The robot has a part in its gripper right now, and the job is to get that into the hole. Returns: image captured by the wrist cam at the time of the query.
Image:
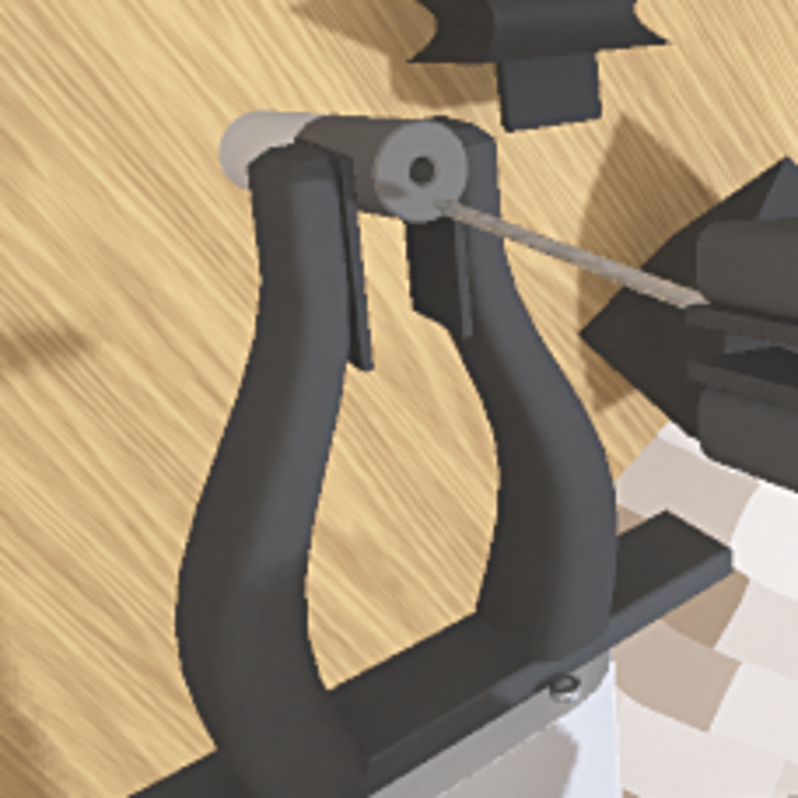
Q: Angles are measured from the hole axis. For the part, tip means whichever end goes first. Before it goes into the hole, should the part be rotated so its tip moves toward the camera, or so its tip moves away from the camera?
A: It should be rotated so its tip moves toward the camera.
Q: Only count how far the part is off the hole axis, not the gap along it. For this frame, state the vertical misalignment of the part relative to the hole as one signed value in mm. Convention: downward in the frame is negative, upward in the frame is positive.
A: -4 mm
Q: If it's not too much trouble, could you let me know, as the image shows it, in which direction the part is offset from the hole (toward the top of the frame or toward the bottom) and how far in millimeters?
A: Toward the bottom of the frame, 4 mm
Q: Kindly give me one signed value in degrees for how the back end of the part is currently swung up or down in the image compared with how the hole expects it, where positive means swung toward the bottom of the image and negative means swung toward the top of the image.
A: +6°
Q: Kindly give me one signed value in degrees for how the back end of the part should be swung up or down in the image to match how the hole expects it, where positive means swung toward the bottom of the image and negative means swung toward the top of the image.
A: -6°
